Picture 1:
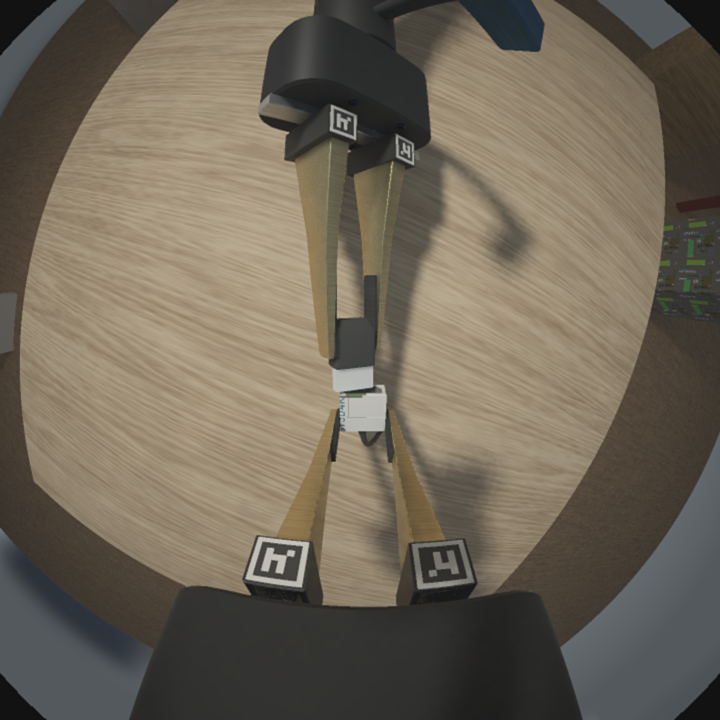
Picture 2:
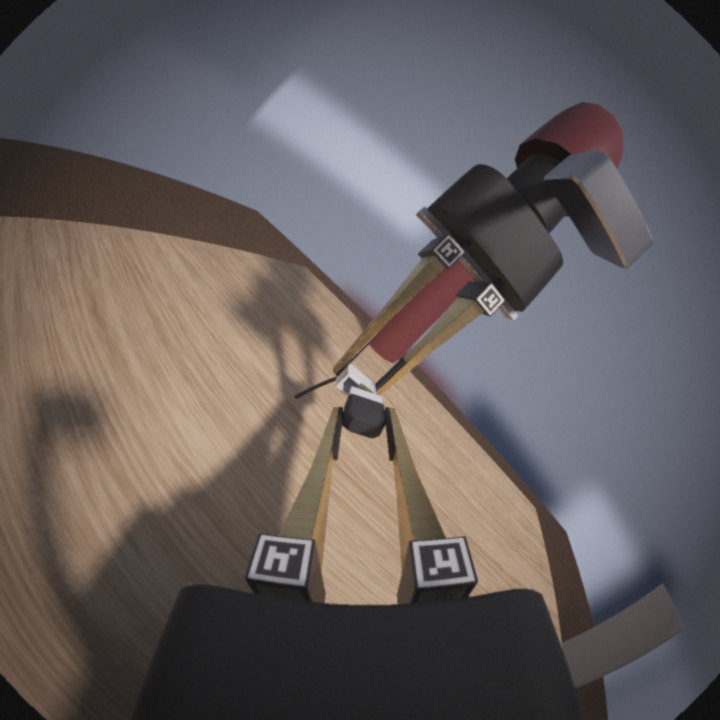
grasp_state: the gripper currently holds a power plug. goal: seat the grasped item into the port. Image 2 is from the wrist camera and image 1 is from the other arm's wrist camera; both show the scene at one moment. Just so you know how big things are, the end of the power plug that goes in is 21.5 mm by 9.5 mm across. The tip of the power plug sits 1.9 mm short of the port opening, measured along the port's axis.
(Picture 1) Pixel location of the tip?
x=351, y=387
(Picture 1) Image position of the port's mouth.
x=362, y=389
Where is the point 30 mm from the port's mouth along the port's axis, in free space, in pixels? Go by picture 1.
x=363, y=338
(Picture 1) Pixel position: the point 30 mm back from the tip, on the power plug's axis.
x=351, y=334
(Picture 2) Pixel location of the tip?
x=364, y=397
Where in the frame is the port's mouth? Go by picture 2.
x=356, y=391
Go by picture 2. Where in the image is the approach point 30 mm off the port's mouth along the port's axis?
x=357, y=411
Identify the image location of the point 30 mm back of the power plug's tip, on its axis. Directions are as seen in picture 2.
x=363, y=421
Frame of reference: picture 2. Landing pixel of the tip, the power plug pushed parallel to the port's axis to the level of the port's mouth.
x=364, y=396
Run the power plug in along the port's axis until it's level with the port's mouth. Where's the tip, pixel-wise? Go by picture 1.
x=351, y=390
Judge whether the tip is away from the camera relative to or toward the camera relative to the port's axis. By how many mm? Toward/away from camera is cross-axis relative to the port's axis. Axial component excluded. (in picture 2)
away, 4 mm
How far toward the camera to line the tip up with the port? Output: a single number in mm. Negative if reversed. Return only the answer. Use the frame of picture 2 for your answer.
+4
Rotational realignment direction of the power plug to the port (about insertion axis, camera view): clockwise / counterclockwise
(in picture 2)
clockwise
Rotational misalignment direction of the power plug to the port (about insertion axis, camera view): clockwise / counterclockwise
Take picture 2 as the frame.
counterclockwise
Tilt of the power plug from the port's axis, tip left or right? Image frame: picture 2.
right
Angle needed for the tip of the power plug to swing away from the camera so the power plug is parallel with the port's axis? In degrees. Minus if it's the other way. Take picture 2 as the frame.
+4
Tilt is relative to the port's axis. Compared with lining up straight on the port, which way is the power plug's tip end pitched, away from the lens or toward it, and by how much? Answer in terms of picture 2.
Toward the lens, 4°
